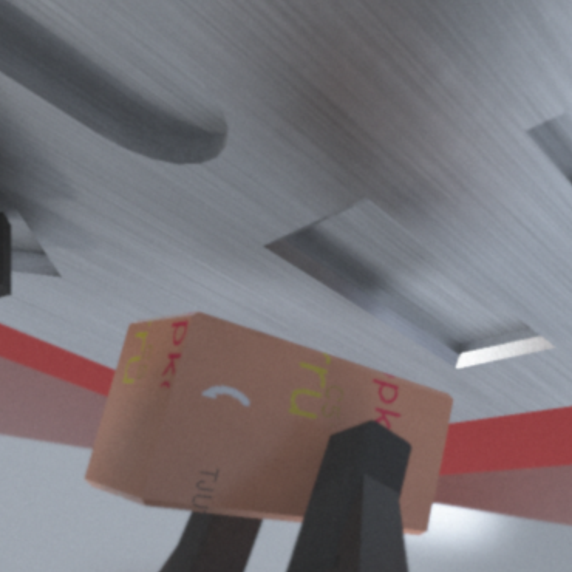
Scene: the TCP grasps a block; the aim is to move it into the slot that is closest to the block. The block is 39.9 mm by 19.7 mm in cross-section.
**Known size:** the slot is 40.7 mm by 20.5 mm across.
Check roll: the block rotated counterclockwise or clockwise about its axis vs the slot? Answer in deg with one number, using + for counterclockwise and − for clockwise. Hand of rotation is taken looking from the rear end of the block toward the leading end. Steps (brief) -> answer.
Across its leading end, its midline runs from (166, 315) to (410, 392)
Matched to the slot, that would run from (168, 315) to (408, 391)
So it's rolled about 2° counterclockwise
Answer: 2
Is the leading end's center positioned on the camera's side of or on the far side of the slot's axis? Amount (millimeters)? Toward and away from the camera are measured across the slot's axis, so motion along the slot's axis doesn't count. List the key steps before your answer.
Leading end at (306, 359), slot at (420, 300)
Gap along the axis ≈ 17.5 mm
Pushed straight in, it lands at (338, 257)
Its miss has a component of 17.8 px towards the camera
Scale that way ≈ 3.14 px/mm
Offset = 17.8 / 3.14 = 5.7 mm
Answer: 5.7 mm to the camera's side
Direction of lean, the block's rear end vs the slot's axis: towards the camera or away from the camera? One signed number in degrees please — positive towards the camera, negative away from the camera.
-13
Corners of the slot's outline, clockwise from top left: (280, 249), (367, 209), (541, 344), (456, 362)
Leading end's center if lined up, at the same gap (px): (397, 397)
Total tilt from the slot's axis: 13°
